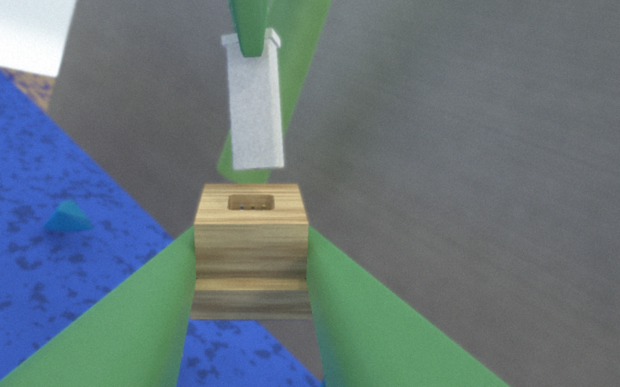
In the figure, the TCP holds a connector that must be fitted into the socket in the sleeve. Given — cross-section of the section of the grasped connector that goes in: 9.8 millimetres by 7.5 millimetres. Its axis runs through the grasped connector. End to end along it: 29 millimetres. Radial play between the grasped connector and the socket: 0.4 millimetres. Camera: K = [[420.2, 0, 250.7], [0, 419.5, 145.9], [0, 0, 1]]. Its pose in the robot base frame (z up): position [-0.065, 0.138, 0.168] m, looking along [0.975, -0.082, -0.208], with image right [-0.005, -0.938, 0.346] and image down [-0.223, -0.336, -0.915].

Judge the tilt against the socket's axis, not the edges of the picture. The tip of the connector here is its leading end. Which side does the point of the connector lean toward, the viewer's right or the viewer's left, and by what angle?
The viewer's right, 4°
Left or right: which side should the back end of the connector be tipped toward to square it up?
Right
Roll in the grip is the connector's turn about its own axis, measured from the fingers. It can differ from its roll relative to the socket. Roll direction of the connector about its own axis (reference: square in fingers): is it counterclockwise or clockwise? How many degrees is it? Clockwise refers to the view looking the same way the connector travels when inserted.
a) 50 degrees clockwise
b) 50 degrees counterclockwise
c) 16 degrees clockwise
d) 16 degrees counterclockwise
c
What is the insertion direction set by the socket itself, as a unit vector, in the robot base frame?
[0.08, -0.35, -0.94]
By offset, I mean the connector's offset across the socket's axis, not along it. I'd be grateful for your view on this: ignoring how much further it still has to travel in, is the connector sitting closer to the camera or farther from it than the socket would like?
closer
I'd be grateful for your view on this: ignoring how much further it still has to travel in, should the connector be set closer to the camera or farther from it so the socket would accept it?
farther
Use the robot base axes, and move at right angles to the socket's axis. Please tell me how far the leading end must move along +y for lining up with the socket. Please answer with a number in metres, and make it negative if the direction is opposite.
0.0017
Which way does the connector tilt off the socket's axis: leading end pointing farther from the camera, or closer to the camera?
closer
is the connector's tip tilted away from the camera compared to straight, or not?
no
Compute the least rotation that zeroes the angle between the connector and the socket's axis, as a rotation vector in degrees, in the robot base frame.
[3, -20, 8]
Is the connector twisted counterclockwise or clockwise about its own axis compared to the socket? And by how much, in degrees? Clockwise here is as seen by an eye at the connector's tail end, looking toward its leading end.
16 degrees clockwise
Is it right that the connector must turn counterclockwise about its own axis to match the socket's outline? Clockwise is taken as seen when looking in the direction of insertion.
yes
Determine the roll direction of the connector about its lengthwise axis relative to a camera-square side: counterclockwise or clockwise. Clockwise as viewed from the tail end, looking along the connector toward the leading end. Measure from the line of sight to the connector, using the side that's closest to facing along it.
clockwise
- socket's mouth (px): (251, 201)
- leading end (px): (259, 169)
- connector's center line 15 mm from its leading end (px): (255, 100)
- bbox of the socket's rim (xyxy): [226, 194, 275, 210]
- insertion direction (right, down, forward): [0.00, 0.95, 0.30]
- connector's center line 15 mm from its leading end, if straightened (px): (259, 100)
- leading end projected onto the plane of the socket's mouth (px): (258, 205)
